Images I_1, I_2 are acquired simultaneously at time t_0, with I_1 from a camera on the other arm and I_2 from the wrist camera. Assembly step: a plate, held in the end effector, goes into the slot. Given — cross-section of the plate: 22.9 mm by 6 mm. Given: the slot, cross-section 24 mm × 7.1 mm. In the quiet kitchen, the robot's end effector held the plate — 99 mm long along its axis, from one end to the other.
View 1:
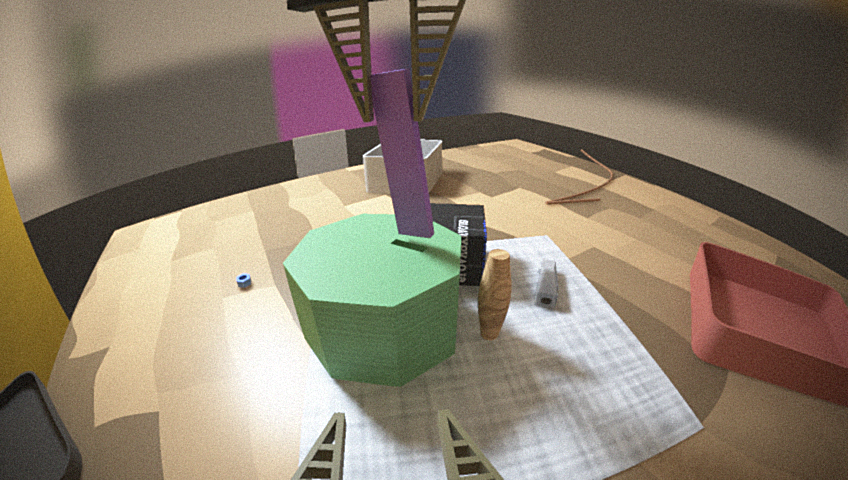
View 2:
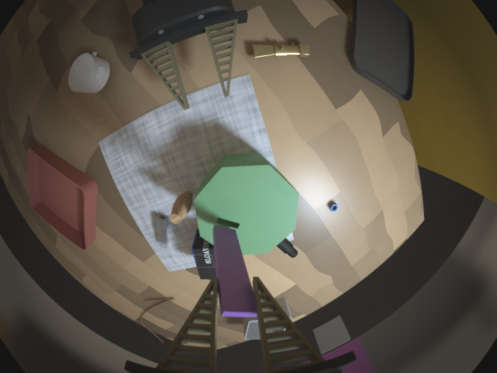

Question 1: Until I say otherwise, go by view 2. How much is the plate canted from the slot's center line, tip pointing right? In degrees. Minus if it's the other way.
-7
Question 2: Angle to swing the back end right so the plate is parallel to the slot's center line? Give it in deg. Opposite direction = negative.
-7
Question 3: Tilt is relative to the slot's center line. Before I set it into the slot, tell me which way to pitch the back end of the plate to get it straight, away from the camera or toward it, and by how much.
Away from the camera by 2°
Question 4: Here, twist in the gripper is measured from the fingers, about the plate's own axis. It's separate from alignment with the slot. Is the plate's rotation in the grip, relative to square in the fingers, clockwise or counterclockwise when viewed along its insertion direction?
Clockwise
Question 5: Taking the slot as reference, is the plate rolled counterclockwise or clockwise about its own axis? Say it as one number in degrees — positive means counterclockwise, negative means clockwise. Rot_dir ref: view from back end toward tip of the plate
1
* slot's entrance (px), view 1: [408, 245]
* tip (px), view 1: [416, 234]
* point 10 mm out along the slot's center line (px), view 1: [408, 231]
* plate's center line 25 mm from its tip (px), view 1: [409, 197]
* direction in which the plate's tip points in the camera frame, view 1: [0.15, 0.87, 0.47]
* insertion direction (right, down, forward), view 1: [0.03, 0.88, 0.47]
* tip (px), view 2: [224, 229]
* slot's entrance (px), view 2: [228, 223]
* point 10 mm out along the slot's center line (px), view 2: [228, 228]
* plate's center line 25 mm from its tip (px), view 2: [226, 244]
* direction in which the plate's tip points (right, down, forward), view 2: [-0.21, -0.33, 0.92]
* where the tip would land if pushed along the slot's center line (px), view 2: [224, 226]
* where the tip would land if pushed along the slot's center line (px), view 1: [416, 243]
